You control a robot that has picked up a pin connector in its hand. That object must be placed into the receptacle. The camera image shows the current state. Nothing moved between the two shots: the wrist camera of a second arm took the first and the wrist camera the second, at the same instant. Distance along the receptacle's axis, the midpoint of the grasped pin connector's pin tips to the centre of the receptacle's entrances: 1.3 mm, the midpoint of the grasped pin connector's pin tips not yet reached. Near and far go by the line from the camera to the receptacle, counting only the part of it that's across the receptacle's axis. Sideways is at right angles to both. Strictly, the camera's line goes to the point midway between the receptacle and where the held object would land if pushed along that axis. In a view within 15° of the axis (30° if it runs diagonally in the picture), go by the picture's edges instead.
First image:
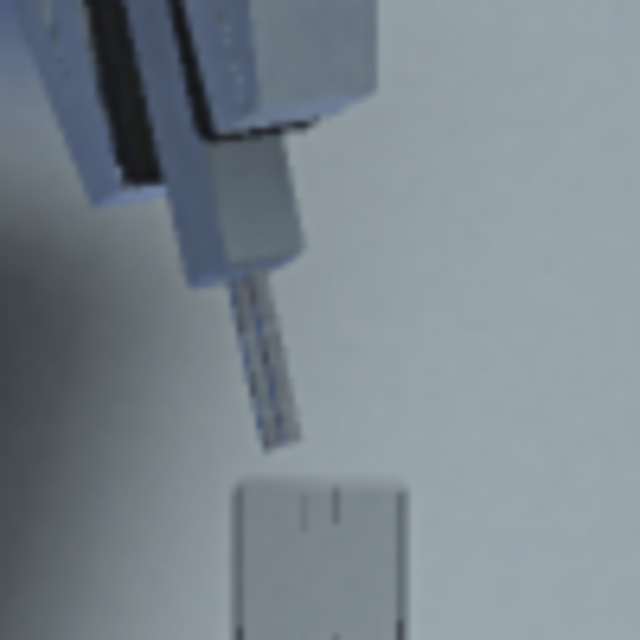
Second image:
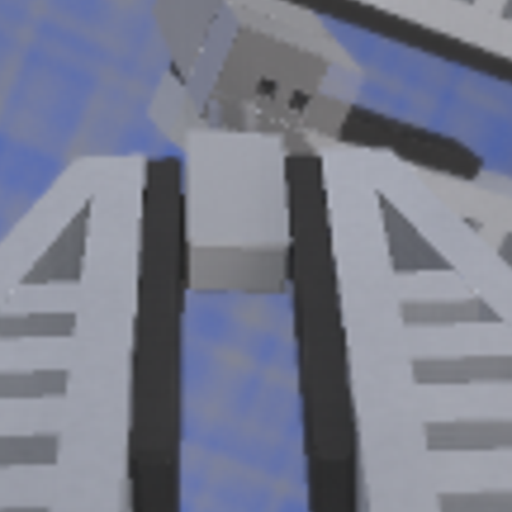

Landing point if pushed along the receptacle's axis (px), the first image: (282, 477)
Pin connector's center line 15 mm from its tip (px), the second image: (235, 212)
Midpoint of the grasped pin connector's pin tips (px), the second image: (231, 104)

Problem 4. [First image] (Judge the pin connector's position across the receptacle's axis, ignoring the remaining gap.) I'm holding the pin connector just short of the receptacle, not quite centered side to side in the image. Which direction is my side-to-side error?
Leftward.
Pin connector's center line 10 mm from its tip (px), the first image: (233, 212)
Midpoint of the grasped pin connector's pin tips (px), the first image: (282, 446)

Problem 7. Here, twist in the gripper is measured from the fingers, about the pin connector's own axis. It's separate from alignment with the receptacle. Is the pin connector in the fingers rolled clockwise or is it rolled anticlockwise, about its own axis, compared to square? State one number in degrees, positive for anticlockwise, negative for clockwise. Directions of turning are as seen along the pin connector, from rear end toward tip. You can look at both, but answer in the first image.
-5
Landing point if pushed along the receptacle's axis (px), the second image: (228, 99)
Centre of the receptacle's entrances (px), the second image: (283, 95)
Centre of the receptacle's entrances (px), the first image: (320, 481)

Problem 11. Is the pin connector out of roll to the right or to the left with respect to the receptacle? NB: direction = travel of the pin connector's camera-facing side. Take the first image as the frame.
Right

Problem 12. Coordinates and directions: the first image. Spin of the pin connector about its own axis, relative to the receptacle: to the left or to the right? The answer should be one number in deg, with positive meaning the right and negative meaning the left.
+21

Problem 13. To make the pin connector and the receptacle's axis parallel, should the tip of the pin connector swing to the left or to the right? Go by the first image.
Left

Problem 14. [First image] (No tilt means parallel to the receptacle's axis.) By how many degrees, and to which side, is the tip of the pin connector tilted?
12° to the right
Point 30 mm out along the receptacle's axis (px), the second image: (380, 247)

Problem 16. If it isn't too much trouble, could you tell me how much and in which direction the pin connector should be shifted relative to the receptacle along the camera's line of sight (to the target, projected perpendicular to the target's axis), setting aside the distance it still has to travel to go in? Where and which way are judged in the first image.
3 mm toward the camera

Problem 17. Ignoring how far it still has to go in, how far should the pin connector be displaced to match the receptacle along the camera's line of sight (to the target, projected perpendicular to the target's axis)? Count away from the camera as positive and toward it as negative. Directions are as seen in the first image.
-3 mm
